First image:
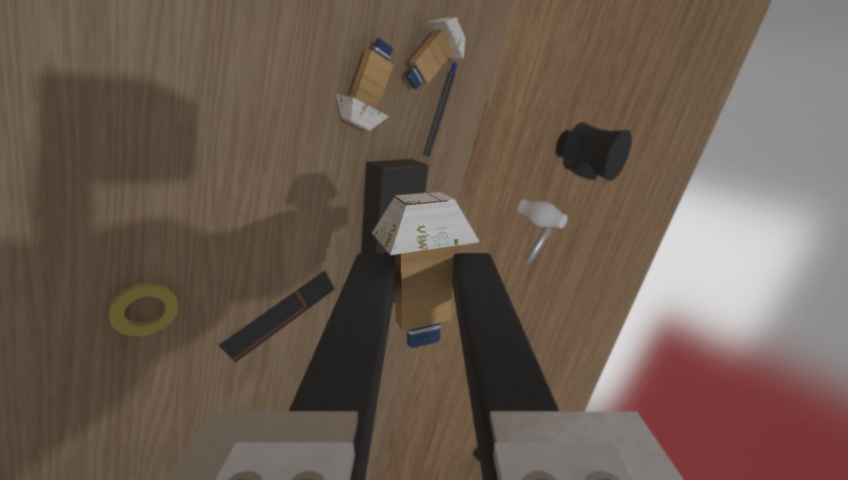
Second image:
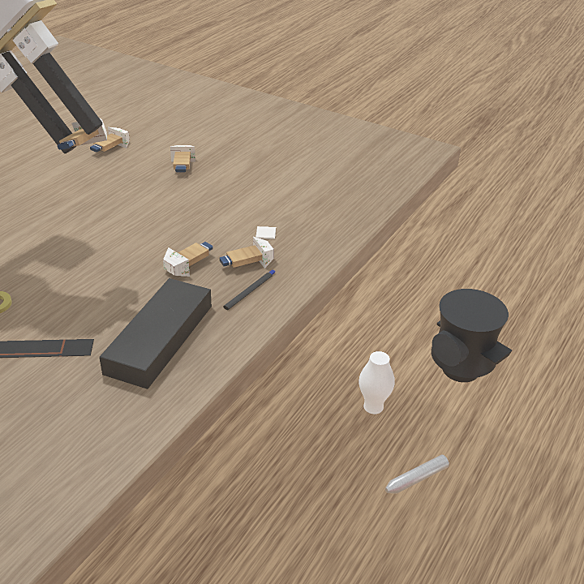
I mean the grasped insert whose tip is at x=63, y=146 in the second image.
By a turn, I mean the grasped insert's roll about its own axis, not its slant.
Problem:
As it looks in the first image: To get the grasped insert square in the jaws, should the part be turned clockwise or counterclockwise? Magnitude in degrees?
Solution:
22.2° clockwise
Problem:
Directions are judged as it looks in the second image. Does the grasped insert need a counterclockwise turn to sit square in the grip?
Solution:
Yes
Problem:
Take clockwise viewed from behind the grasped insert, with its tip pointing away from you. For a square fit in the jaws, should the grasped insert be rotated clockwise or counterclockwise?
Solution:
Clockwise
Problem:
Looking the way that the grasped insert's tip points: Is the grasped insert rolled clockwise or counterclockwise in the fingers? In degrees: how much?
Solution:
22.2° counterclockwise
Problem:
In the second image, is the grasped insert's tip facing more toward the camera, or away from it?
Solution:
Toward
